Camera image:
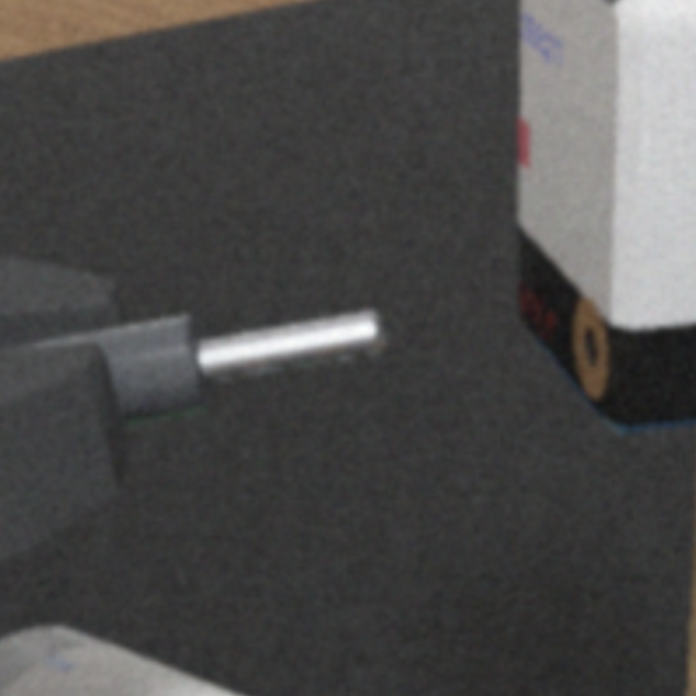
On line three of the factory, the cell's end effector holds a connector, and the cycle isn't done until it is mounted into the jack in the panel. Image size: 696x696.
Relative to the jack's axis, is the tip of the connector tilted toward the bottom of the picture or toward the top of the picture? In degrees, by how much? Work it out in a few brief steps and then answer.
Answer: Tip at (382, 331)
20 mm back along its center line: (178, 367)
If it were straight, that would be at (174, 351)
The difference has a component of 15.7 px toward the bottom of the picture
At about 10.57 px/mm, that's 15.7 / 10.57 = 1.5 mm
Its tail end leans asin(1.5 / 20) = 4° that way, so its tip points toward the top of the picture
=> up, 4 degrees

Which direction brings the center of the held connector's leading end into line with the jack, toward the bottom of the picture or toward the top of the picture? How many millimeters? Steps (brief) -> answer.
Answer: Tip at (382, 331), jack at (590, 347)
Gap along the axis ≈ 21.1 mm
Pushed straight in, it lands at (592, 311)
Its miss has a component of 36.3 px toward the top of the picture
Scale that way ≈ 10.23 px/mm
Offset = 36.3 / 10.23 = 3.5 mm
=> down, 3.5 mm

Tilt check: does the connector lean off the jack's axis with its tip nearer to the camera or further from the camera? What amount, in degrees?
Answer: nearer, 17 degrees
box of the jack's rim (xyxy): [584, 325, 597, 370]
